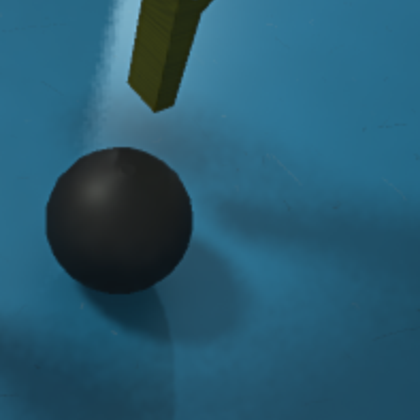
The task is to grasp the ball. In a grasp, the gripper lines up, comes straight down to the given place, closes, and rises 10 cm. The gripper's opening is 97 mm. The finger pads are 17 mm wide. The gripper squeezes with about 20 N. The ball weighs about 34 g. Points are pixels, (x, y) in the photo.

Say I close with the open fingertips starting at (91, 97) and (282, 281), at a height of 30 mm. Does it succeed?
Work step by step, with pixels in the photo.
Way in: clear.
The fingers overlap it by 12 mm from their tips.
They meet a corner or a slope.
That's too steep for friction to hold.
Answer: No
